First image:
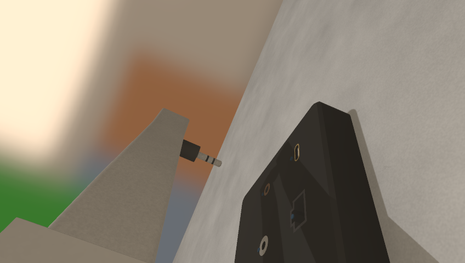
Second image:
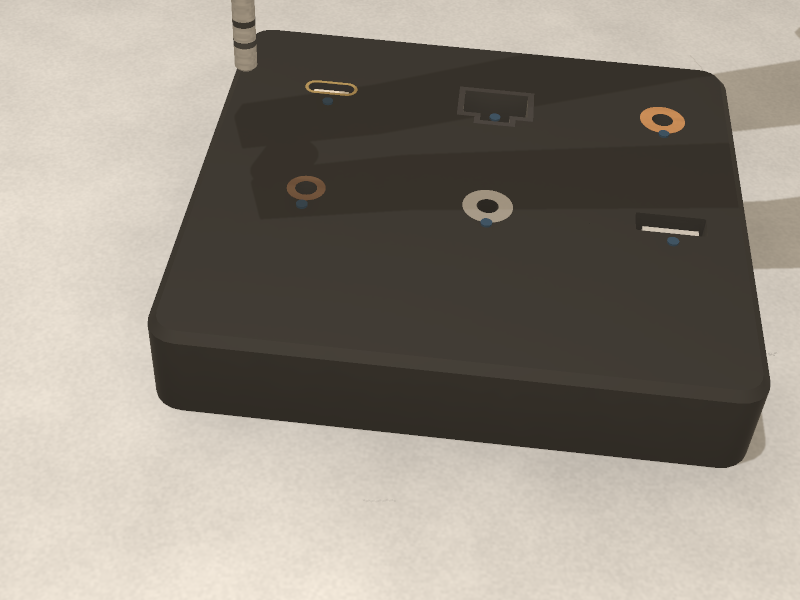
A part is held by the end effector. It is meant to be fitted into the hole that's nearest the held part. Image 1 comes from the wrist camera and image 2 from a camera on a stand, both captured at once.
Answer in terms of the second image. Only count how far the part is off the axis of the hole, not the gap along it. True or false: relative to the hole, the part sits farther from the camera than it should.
False
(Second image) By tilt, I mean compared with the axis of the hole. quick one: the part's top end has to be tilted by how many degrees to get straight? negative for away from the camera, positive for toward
+3°
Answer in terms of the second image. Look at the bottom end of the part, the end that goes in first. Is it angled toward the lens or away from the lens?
toward
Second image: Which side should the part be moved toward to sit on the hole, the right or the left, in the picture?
right
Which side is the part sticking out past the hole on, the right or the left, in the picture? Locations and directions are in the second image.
left
